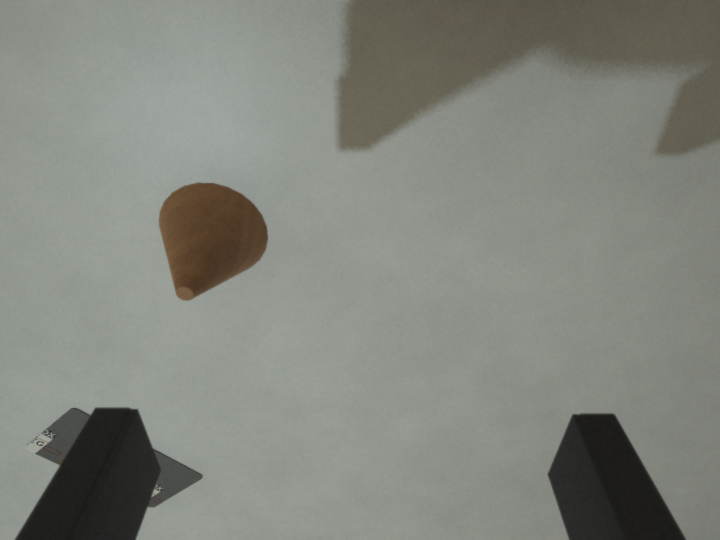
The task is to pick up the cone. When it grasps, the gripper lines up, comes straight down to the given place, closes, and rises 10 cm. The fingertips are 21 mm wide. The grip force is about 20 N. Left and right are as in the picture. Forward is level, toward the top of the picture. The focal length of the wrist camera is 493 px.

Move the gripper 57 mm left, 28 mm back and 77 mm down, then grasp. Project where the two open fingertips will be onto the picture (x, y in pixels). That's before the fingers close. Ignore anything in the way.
(87, 307) and (320, 310)

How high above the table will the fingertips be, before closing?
28 mm

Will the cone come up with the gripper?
No

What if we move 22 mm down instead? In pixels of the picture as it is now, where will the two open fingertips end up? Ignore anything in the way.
(181, 363) and (529, 367)

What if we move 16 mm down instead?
(173, 383) and (537, 387)
